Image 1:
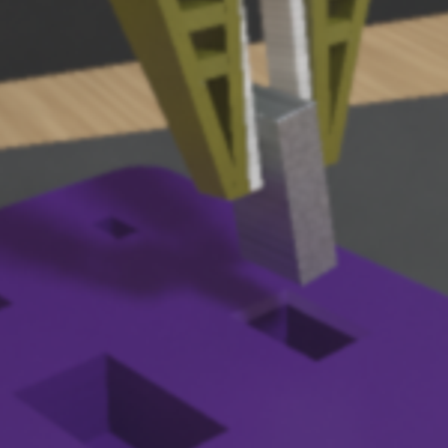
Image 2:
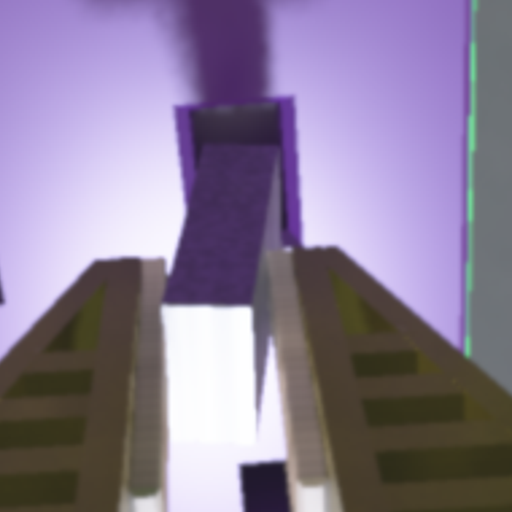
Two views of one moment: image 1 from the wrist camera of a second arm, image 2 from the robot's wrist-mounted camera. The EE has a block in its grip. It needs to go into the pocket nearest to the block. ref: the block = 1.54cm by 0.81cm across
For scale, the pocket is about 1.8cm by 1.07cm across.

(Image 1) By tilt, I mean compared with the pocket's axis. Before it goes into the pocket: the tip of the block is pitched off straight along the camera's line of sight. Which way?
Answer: Away from the lens

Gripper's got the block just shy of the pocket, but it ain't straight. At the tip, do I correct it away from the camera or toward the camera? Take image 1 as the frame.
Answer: Toward

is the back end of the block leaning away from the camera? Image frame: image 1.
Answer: no

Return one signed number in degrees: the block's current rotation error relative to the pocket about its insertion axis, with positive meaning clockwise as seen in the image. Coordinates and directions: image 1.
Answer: 2

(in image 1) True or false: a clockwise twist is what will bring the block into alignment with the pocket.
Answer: False

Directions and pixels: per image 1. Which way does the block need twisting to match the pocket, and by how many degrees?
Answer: Counterclockwise, 2°

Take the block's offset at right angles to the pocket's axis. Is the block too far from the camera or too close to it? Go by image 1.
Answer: Too far from the camera, by 2.3 mm.

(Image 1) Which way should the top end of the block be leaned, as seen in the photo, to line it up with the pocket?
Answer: Right

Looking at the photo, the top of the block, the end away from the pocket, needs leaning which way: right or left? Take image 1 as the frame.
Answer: right

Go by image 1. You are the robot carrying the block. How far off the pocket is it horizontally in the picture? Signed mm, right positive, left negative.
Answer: -2.3 mm

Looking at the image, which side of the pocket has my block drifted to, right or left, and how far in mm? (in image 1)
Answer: Left, 2.3 mm
